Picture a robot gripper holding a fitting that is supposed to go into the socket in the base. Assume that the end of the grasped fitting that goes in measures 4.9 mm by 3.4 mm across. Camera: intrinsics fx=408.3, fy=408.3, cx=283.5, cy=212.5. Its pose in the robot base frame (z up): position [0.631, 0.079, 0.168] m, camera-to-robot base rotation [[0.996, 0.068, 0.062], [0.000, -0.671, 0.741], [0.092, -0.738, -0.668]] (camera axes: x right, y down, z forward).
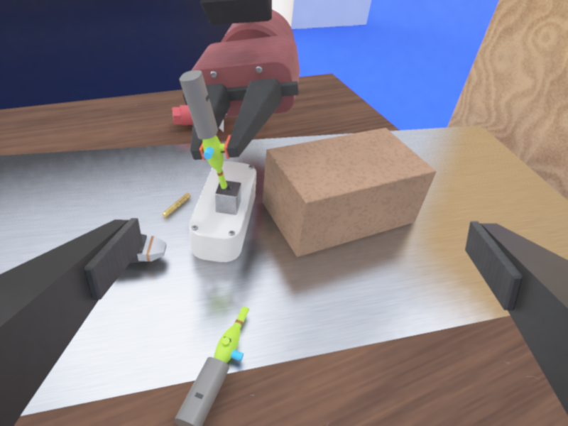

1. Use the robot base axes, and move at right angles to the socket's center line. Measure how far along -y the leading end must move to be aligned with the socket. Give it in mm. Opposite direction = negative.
-15.1

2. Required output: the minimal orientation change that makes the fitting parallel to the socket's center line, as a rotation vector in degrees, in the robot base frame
[1, 14, 0]

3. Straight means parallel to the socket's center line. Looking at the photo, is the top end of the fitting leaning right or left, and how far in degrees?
Left, 13°

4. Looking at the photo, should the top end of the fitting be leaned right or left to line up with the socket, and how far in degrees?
Right, 13°

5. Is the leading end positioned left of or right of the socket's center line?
Left

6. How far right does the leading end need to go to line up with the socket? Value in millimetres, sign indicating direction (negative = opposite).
2.8

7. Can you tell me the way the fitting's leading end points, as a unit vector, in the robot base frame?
[0.24, -0.03, -0.97]

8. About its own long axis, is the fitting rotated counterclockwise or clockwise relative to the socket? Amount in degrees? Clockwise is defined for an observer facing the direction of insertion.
Unclear from this view: probably between 25° clockwise and 28° counterclockwise. A closer look or another angle would help.

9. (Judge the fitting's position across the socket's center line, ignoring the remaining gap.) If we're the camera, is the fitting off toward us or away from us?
toward us

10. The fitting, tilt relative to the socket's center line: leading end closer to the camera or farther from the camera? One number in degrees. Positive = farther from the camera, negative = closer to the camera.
-3

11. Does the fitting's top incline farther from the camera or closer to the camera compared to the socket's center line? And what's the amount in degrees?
Farther, 3°

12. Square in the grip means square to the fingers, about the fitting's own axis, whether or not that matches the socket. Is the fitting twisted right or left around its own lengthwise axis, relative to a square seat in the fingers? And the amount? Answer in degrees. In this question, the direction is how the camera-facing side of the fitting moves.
Unclear from this view: somewhere between 26° left and 28° right. I'd look again from closer, or from another side.

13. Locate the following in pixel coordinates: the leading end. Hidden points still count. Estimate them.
(224, 186)

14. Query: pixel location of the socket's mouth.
(228, 188)

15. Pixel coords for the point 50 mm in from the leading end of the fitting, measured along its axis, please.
(203, 117)

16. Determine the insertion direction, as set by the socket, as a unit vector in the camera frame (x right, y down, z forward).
[-0.09, 0.74, 0.67]

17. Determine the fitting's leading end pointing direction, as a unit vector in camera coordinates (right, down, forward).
[0.15, 0.75, 0.64]

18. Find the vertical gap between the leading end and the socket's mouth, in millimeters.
13.1 mm

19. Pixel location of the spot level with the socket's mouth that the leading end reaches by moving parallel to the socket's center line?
(224, 202)

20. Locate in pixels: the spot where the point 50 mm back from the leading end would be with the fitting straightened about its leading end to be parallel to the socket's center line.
(223, 117)
